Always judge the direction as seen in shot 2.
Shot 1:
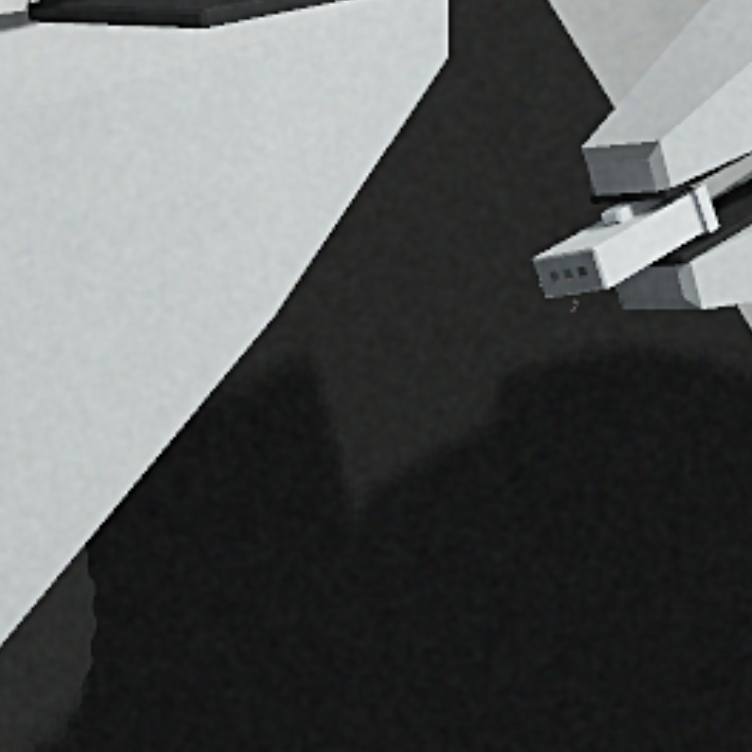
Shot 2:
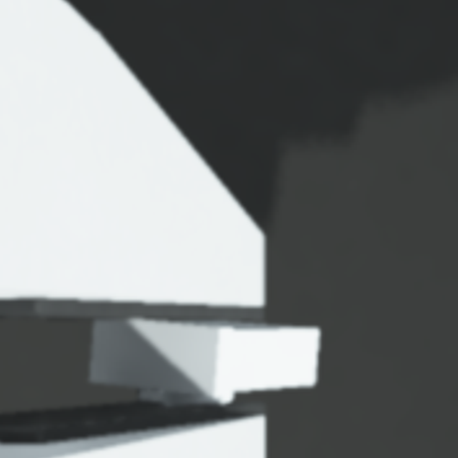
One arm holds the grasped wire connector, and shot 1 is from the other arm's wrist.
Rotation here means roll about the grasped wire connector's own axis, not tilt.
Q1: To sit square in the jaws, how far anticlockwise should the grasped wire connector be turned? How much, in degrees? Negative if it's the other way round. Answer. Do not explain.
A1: 6
